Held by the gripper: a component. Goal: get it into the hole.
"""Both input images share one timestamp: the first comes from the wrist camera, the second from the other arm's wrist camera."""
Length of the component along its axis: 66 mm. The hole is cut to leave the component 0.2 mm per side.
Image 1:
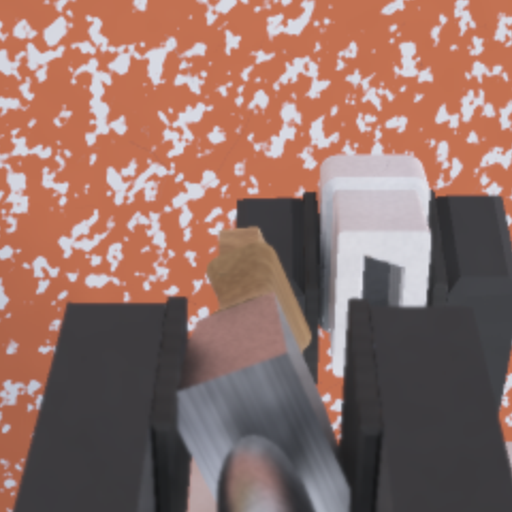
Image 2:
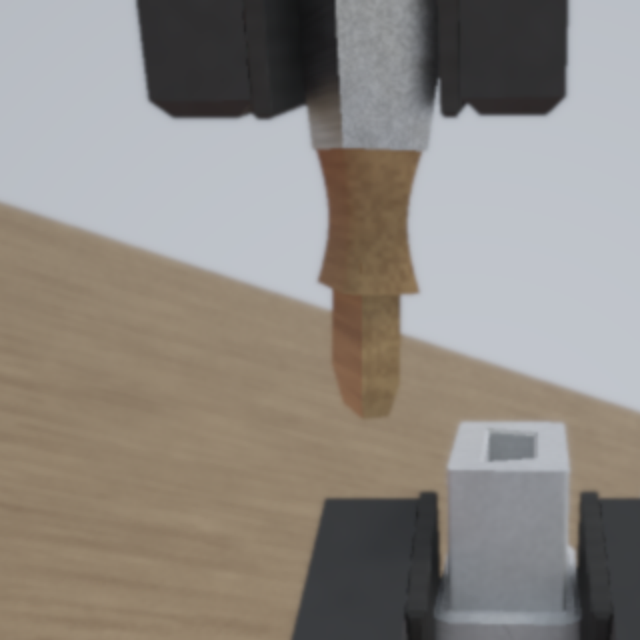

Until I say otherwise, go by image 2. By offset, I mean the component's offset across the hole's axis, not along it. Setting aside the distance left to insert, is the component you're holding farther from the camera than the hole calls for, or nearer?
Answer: Farther

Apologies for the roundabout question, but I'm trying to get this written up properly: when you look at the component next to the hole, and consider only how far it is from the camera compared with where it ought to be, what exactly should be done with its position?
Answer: Move it closer to the camera

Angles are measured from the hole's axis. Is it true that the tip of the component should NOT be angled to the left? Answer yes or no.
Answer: yes

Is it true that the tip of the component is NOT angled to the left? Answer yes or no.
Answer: no

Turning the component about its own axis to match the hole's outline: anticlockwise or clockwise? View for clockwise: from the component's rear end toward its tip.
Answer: Clockwise

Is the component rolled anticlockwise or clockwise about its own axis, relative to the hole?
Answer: Anticlockwise
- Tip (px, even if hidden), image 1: (256, 257)
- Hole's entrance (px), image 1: (380, 306)
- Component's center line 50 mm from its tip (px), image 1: (269, 494)
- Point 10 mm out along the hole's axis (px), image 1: (386, 344)
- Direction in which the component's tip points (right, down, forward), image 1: [0.04, -0.46, 0.89]
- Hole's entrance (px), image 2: (510, 444)
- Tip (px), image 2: (366, 410)
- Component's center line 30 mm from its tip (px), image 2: (367, 114)
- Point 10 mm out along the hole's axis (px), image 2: (511, 345)
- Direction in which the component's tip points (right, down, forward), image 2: [-0.03, 0.95, 0.31]
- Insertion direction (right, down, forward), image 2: [0.01, 0.95, 0.32]
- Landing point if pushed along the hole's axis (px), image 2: (366, 426)
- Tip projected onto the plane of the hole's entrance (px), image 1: (257, 251)
